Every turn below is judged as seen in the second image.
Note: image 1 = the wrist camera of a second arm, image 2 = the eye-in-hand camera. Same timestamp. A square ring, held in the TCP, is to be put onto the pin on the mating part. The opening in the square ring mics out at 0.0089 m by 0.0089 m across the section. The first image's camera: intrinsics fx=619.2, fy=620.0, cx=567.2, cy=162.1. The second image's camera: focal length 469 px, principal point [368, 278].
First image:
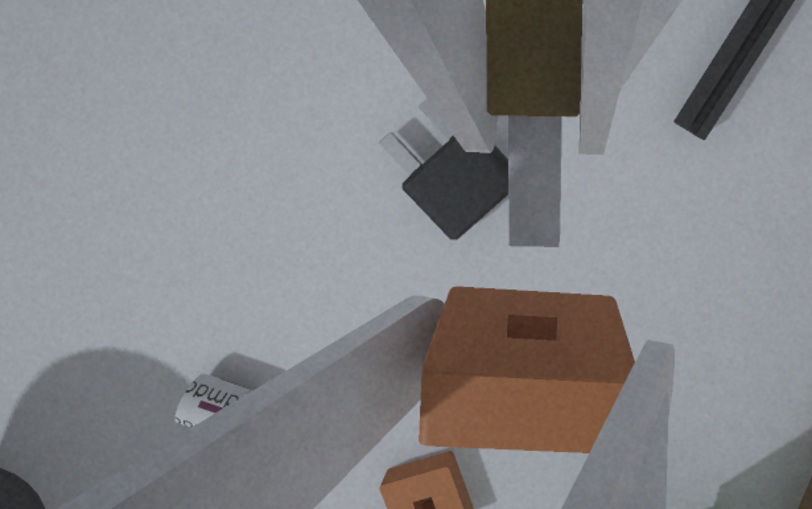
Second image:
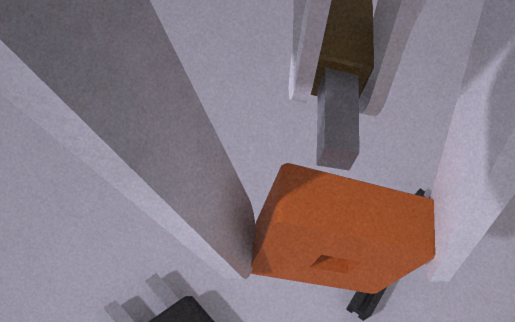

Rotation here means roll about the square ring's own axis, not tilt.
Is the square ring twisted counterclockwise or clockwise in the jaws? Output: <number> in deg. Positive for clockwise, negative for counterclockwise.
22

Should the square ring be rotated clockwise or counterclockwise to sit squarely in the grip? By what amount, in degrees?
Counterclockwise, 22°

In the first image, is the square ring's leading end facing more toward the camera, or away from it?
Toward
